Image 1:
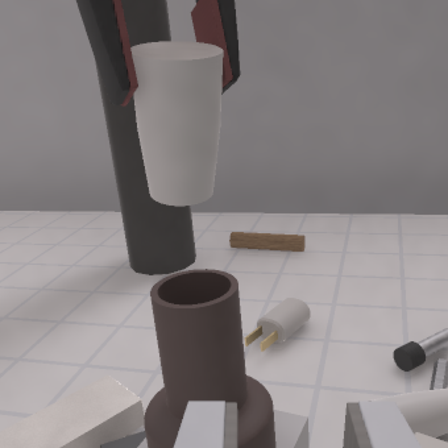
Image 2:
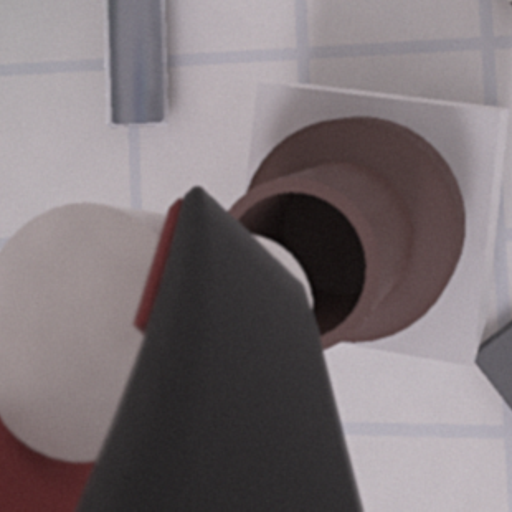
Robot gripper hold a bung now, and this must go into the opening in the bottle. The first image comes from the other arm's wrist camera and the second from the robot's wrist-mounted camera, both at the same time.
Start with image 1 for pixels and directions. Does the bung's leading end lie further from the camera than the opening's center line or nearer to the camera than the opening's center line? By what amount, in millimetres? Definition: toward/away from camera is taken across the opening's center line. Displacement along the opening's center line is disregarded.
further, 1.1 mm
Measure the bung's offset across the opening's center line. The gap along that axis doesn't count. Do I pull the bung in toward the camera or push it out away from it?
Pull it in toward the camera, 1.1 mm.
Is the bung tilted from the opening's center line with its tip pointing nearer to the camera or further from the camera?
further
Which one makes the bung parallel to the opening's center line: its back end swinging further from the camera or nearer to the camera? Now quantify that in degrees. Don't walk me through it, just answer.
further, 10°
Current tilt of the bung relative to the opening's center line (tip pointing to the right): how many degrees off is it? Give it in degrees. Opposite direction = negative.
-4
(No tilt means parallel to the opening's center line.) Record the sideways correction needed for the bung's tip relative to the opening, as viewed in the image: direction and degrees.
Right, 4°
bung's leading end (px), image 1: (181, 191)
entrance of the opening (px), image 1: (194, 287)
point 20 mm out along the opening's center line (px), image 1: (187, 231)
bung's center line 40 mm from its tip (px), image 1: (176, 61)
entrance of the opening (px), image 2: (294, 265)
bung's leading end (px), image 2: (245, 308)
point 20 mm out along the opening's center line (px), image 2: (263, 286)
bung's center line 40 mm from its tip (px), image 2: (93, 326)
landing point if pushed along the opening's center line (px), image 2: (298, 270)
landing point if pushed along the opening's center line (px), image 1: (193, 286)
